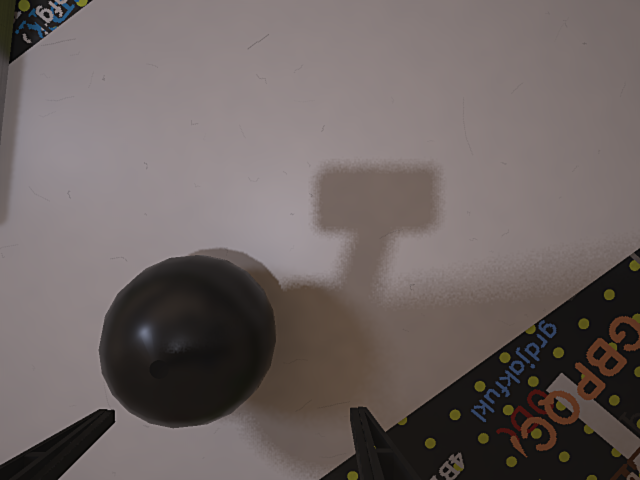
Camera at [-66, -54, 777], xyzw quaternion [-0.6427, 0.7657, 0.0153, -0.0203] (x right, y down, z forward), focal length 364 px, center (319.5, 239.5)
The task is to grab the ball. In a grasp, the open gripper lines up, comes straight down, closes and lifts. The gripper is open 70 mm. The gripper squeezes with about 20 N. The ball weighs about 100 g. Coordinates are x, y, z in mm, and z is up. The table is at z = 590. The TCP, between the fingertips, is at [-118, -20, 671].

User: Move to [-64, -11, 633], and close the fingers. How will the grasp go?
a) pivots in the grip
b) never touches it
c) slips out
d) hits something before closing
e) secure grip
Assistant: b

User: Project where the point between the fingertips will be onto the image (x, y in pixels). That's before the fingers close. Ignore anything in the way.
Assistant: [208, 236]

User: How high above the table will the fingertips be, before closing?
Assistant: 43 mm
